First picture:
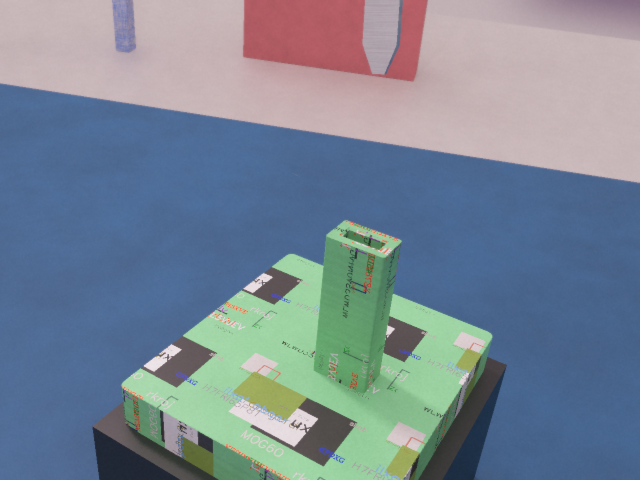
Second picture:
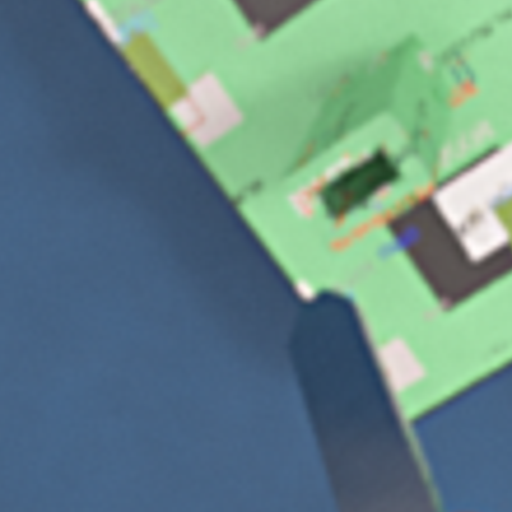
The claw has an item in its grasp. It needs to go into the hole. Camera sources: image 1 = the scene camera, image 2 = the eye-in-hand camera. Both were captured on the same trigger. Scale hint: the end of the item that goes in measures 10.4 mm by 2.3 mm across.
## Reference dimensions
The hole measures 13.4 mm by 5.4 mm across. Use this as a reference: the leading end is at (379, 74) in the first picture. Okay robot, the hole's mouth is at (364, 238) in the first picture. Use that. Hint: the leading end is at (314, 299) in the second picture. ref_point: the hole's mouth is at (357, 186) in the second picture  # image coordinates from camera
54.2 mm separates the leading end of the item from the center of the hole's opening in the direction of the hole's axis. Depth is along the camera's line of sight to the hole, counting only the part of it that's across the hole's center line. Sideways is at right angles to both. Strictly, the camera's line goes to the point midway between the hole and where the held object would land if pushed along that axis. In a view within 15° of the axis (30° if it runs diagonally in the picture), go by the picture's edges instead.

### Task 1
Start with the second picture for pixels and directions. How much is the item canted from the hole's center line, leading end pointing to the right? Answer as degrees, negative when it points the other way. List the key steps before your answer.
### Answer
Leading end at (314, 299)
30 mm back along its center line: (358, 421)
If it were straight, that would be at (278, 397)
The difference has a component of 83.2 px to the right
At about 9.4 px/mm, that's 83.2 / 9.4 = 8.9 mm
Its back end leans asin(8.9 / 30) = 17° that way, so its leading end points to the left
Final answer: -17

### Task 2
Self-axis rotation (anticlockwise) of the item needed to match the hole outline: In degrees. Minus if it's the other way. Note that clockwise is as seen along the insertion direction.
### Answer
-1

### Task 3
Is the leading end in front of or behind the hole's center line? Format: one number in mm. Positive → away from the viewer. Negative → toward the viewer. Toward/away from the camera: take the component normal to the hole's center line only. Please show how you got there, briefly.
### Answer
The second picture: leading end at (314, 299), hole at (357, 186)
The first picture: leading end at (379, 74), hole at (364, 238)
Let g be the gap along the axis, d the offset away from the second picture's camera, and s the offset to the right in the second picture
s ≈ -0.2 mm
In the second picture it looks 14.7 mm out along the axis: 0.3 g + 0.95 d = 14.7
In the first picture it looks 46.3 mm out along the axis: 0.86 g + 0.07 d + 0.51 s = 46.3
Solving: g = 54.1 mm, d = -1.6 mm
Final answer: -1.6

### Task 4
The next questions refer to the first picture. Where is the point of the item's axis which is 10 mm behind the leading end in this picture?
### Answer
(381, 37)

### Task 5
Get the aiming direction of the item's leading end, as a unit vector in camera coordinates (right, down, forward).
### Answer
[-0.05, 0.97, 0.24]

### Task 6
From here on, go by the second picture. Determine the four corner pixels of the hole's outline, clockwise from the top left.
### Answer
(313, 193), (381, 147), (402, 179), (334, 223)

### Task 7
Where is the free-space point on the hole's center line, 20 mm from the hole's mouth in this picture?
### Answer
(343, 226)

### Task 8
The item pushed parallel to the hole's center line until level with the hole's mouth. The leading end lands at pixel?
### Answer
(360, 174)

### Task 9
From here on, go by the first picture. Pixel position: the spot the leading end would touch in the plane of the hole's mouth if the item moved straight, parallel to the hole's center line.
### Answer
(358, 238)

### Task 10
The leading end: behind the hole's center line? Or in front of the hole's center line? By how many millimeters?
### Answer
0.5 mm in front
